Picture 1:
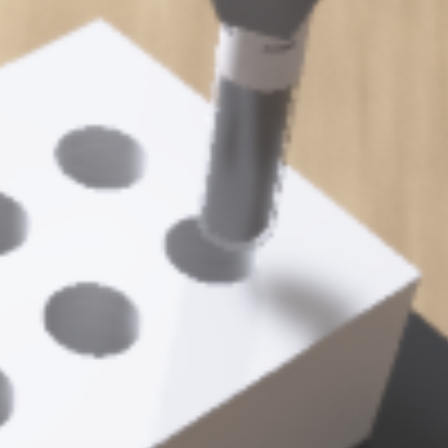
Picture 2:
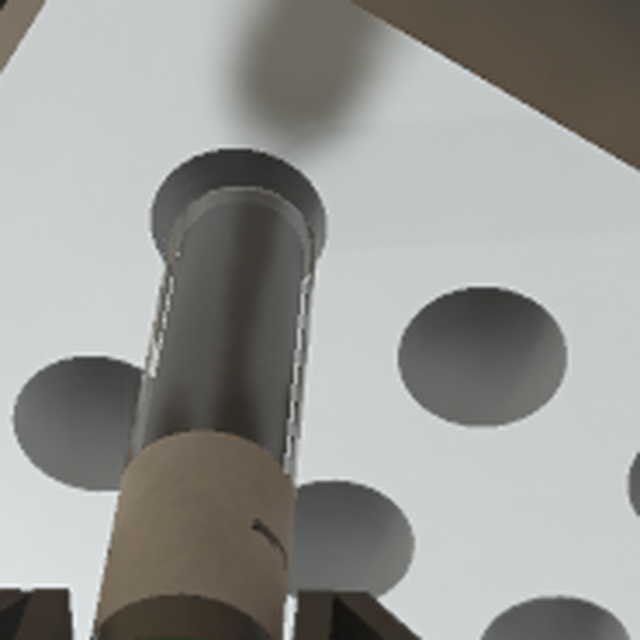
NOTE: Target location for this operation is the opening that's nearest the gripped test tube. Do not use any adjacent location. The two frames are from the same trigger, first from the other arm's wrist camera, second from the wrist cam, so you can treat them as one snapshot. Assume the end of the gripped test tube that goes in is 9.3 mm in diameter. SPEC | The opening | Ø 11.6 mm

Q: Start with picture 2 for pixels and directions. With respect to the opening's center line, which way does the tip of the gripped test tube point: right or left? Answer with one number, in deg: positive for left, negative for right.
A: +1

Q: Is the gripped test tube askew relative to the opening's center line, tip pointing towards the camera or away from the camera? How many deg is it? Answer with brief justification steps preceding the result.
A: Tip at (244, 241)
30 mm back along its center line: (197, 569)
If it were straight, that would be at (194, 546)
The difference has a component of 22.1 px away from the camera
At about 15.27 px/mm, that's 22.1 / 15.27 = 1.4 mm
Its rear end leans asin(1.4 / 30) = 3° that way, so its tip points towards the camera
=> 3° towards

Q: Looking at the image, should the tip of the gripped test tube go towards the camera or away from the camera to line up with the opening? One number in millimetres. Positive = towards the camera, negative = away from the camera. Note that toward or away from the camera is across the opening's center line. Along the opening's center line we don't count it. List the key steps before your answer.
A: Picture 2: tip at (244, 241), opening at (238, 225)
Picture 1: tip at (234, 226), opening at (211, 249)
Let g be the gap along the axis, d the offset away from picture 2's camera, and s the offset to the right in picture 2
s ≈ 0.5 mm
In picture 2 it looks 1.0 mm out along the axis: 0.52 g + 0.85 d = 1.0
In picture 1 it looks 3.2 mm out along the axis: 0.72 g + 0.17 d - 0.67 s = 3.2
Solving: g = 5.4 mm, d = -2.1 mm
=> -2.1
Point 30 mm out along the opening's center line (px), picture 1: (254, 55)
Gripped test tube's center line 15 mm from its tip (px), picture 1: (249, 128)
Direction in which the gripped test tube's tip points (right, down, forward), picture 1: [0.00, 0.63, 0.77]
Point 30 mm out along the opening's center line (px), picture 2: (190, 511)
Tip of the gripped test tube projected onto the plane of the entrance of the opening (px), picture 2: (251, 198)
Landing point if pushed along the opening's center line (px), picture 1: (226, 258)
